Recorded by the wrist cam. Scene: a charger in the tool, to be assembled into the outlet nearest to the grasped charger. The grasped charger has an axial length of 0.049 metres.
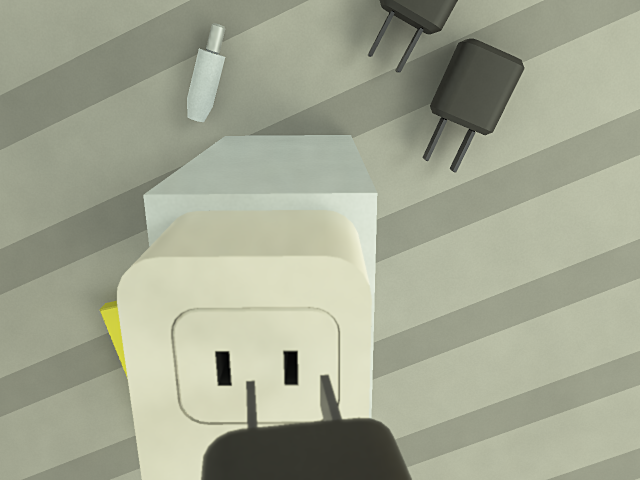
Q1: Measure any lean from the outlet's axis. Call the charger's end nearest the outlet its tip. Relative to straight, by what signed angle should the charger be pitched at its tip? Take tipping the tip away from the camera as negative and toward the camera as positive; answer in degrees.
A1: +2°
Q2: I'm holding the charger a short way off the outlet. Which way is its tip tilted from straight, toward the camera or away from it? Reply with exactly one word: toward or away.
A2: away
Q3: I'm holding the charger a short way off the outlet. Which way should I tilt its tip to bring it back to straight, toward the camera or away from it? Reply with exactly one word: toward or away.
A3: toward
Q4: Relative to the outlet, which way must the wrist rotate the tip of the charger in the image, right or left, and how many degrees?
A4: Right, 8 degrees
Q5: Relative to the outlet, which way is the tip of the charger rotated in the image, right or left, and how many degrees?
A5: Left, 8 degrees
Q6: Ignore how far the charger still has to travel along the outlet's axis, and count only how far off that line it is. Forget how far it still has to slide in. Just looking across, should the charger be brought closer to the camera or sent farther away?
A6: farther away
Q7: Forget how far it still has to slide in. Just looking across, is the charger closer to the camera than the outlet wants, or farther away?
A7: closer
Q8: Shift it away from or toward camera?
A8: Away
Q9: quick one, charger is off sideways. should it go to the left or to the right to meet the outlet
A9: to the left
